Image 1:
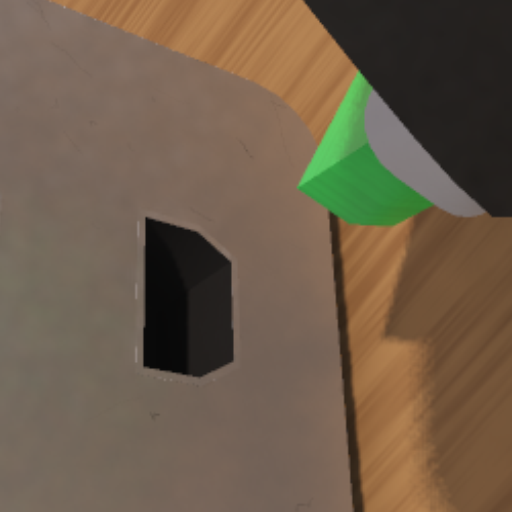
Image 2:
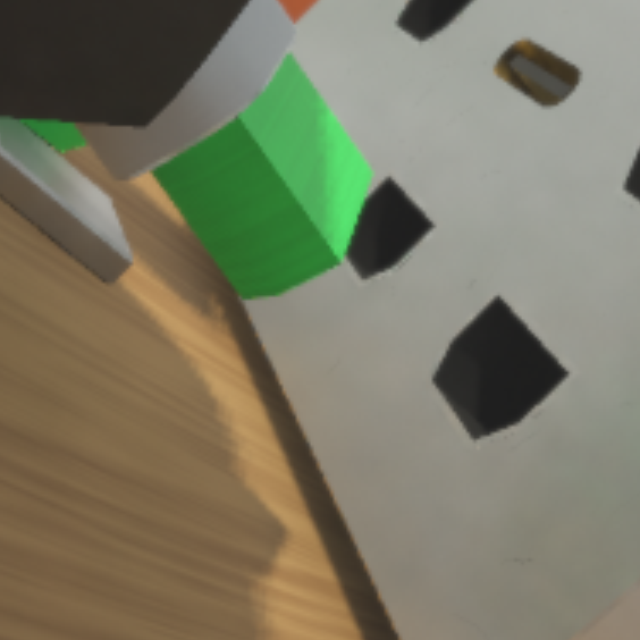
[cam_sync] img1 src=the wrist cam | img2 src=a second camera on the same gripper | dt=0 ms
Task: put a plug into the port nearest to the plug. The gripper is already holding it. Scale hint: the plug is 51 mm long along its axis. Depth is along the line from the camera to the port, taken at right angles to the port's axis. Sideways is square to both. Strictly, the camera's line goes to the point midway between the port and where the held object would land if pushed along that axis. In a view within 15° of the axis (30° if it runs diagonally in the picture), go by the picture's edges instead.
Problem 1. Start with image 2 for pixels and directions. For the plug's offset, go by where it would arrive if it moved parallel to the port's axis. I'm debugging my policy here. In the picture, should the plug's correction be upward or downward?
Upward

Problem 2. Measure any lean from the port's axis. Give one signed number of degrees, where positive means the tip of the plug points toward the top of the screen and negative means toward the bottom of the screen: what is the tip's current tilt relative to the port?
-11.4

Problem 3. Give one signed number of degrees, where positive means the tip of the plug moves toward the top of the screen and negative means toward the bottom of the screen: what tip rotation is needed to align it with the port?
11.4

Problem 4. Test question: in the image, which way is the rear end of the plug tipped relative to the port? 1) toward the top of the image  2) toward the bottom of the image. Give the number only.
1

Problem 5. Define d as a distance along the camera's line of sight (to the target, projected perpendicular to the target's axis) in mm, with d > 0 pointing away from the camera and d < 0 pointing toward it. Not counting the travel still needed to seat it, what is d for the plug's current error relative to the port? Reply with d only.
-4.8

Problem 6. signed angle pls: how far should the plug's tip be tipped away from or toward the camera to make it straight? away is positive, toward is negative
+10.5°

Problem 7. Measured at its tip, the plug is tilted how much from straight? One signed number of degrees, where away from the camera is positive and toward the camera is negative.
-10.5°
